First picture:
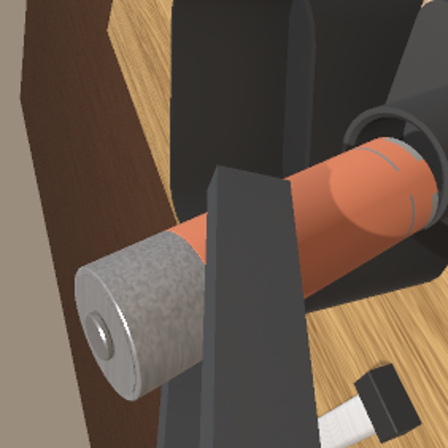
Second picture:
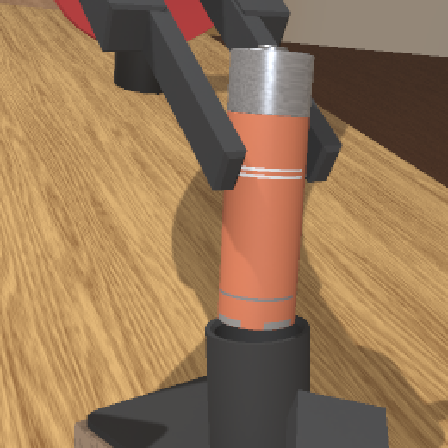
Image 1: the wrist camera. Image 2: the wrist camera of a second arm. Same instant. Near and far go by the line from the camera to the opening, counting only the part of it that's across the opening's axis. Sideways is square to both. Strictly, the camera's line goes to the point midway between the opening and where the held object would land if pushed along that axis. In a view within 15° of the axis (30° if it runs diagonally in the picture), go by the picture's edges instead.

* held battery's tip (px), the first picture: (396, 183)
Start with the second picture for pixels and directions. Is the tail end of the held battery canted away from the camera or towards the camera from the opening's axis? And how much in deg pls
2 degrees away
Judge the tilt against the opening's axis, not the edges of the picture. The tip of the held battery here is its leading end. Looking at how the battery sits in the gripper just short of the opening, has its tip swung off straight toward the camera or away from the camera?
Its tip has swung 2° toward the camera.
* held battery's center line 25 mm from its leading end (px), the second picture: (261, 229)
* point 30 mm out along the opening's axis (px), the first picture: (296, 211)
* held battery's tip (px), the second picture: (256, 319)
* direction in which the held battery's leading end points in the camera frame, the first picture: [0.79, -0.25, 0.56]
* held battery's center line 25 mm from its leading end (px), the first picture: (314, 225)
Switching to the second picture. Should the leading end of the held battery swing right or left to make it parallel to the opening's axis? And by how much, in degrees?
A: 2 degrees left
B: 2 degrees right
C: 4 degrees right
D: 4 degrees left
C
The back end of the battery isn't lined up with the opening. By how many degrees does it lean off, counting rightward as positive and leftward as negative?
+4°
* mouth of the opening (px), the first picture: (391, 169)
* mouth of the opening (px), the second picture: (257, 326)
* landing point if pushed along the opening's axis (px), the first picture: (399, 182)
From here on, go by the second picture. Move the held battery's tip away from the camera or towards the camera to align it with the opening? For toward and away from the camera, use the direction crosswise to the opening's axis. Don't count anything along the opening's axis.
towards
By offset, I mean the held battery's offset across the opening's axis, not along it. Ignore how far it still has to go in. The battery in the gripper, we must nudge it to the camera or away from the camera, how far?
To the camera, 3 mm.
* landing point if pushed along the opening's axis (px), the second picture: (256, 322)
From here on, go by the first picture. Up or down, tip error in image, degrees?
Up 2°
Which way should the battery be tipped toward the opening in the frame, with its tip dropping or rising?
dropping
